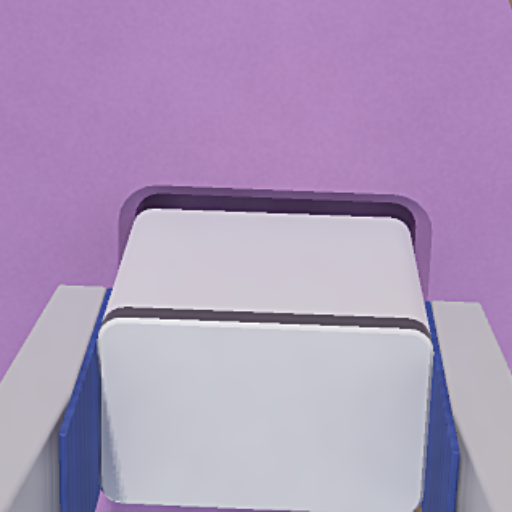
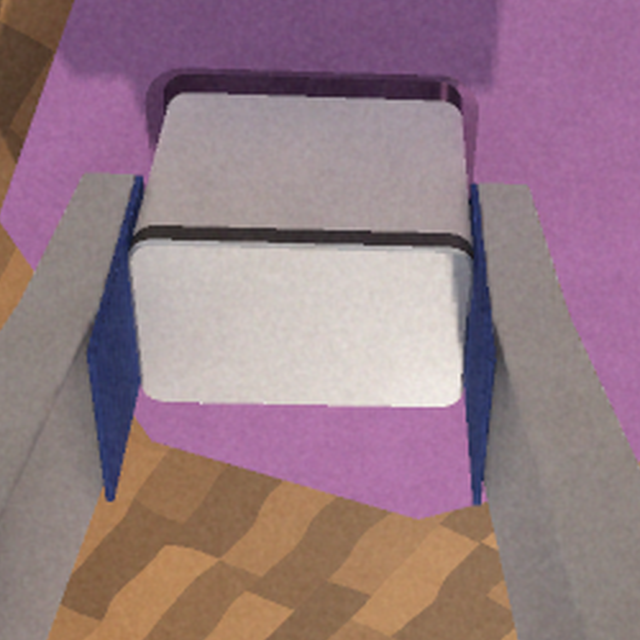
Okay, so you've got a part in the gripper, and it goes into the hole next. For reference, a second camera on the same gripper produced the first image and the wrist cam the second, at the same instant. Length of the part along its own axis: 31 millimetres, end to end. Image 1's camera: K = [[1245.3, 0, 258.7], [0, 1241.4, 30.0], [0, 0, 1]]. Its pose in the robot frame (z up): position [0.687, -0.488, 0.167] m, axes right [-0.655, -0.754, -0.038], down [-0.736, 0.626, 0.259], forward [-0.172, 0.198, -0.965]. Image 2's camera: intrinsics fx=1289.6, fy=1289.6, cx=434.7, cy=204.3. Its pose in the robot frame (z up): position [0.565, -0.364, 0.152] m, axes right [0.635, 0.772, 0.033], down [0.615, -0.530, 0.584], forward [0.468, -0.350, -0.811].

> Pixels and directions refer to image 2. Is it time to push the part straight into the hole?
Yes. It's lined up and straight, so guide it straight in.
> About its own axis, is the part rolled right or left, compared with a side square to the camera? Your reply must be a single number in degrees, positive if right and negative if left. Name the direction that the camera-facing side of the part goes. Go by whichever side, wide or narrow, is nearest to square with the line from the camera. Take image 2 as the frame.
-4
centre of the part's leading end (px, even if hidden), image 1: (269, 292)
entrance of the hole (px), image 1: (272, 288)
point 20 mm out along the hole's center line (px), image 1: (268, 363)
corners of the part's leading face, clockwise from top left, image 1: (136, 209), (407, 220), (398, 372), (136, 362)
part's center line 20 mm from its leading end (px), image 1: (265, 369)
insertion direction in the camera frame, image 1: [0.04, -0.26, 0.97]
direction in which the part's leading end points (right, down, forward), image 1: [0.03, -0.26, 0.97]
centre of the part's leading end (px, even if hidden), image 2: (315, 173)
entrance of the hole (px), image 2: (313, 167)
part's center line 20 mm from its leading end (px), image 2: (307, 269)
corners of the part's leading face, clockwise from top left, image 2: (170, 93), (459, 102), (448, 246), (181, 239)
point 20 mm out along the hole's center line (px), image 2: (305, 262)
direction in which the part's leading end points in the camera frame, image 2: [-0.03, -0.58, 0.81]
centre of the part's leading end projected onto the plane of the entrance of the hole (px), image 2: (316, 167)
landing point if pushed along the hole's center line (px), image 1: (269, 288)
